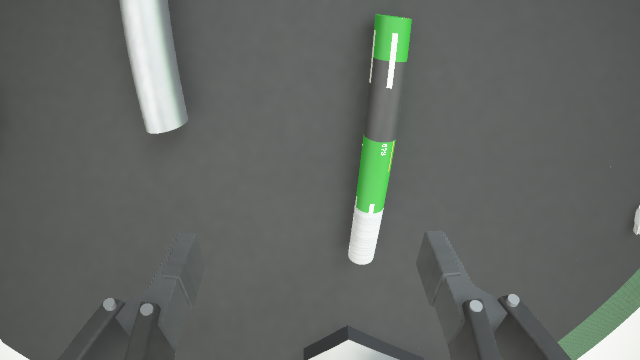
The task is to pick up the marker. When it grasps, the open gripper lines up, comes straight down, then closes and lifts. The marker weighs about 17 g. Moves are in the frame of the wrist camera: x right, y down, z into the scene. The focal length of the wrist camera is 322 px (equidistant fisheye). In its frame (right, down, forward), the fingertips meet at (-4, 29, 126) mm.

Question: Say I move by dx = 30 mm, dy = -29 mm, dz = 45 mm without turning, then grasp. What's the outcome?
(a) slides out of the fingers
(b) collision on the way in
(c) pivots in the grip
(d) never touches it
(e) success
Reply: e

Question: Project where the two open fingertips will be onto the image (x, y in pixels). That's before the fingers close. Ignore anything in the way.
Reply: (283, 178) and (445, 178)

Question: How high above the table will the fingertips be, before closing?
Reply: 6 mm

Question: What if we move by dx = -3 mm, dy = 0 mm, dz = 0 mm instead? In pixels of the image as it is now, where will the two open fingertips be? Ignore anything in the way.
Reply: (195, 249) and (413, 248)

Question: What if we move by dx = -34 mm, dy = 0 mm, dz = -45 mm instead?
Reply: (65, 268) and (346, 286)

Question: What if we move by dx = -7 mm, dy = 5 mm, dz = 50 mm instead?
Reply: (222, 240) and (381, 239)

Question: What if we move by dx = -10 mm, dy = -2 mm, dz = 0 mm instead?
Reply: (179, 244) and (396, 244)

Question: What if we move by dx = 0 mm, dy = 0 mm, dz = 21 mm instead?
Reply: (217, 240) and (406, 239)

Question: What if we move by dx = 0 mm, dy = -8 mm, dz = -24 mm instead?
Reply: (175, 241) and (439, 239)

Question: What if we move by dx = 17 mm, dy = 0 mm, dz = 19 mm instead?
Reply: (250, 242) and (440, 238)

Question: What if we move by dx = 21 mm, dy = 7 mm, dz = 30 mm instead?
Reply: (264, 253) and (439, 248)
